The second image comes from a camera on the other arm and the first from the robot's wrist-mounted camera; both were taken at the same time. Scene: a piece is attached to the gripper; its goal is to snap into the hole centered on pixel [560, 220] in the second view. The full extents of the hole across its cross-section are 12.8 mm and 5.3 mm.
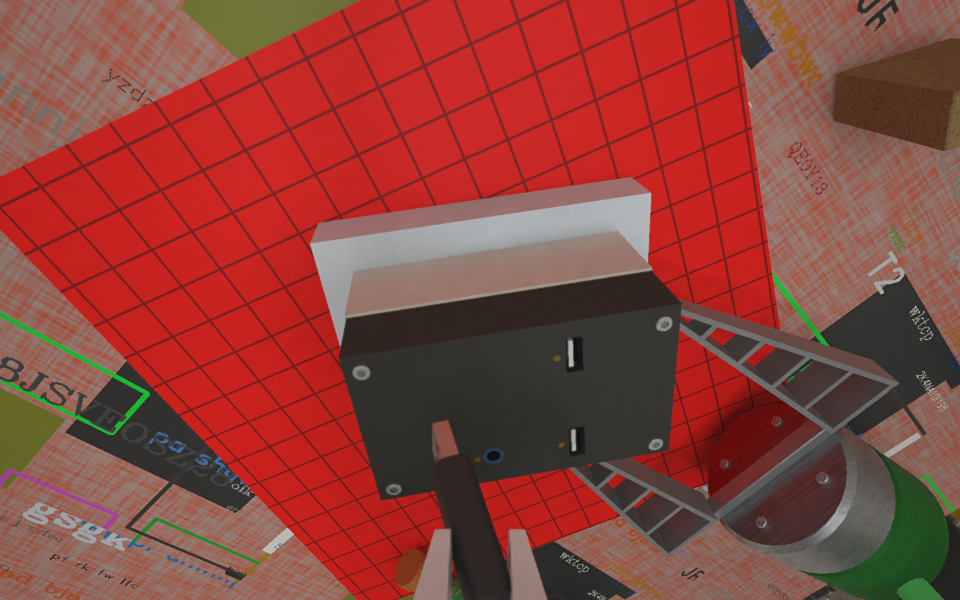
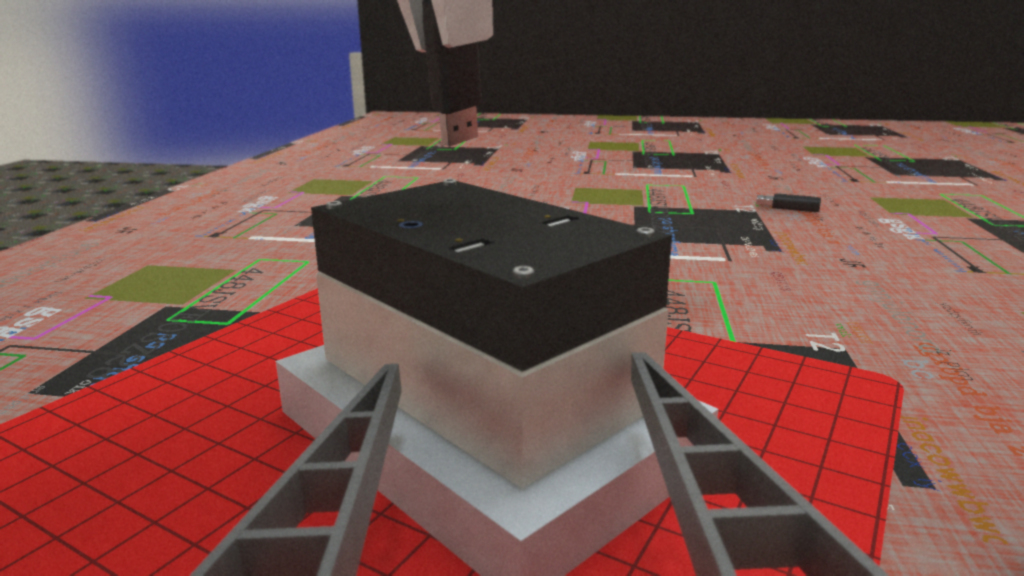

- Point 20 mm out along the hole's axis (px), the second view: x=561, y=155
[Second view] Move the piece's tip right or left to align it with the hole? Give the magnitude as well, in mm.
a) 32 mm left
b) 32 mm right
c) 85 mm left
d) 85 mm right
b
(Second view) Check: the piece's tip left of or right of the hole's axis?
Left
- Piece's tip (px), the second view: x=460, y=140
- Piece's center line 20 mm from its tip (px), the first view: x=460, y=501
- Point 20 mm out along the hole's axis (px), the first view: x=594, y=397
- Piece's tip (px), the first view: x=440, y=434
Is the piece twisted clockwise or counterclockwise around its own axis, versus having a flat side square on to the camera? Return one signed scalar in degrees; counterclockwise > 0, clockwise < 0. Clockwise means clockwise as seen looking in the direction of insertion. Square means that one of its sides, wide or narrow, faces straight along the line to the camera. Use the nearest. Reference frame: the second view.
31.2
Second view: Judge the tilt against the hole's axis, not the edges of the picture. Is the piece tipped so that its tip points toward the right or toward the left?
Its tip points toward the right.
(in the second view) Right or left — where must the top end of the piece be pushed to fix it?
It must be pushed to the right.
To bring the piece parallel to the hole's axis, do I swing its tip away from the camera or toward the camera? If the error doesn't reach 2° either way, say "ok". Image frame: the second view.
Toward
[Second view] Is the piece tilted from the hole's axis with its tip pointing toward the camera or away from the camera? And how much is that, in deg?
Away, 14.9°
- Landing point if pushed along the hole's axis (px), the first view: x=436, y=388
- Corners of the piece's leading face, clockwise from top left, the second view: x=441, y=143, x=471, y=133, x=478, y=137, x=448, y=147
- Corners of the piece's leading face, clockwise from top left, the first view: x=431, y=422, x=448, y=419, x=448, y=446, x=432, y=450
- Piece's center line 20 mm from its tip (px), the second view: x=455, y=81
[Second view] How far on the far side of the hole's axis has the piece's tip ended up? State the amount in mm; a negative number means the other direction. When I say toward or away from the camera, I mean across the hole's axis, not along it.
29
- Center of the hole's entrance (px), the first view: x=574, y=354
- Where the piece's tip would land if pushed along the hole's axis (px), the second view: x=462, y=198
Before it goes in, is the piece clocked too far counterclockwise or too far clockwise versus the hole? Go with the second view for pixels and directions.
clockwise
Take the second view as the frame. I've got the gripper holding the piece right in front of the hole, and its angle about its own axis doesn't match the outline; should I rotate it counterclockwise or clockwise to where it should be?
Rotate it 6.8° counterclockwise.
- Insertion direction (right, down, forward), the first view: [-0.12, -0.48, 0.87]
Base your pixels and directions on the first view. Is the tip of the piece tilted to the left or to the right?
The tip is tilted to the left.
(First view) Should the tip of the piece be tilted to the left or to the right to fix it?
The tip should be tilted to the right.
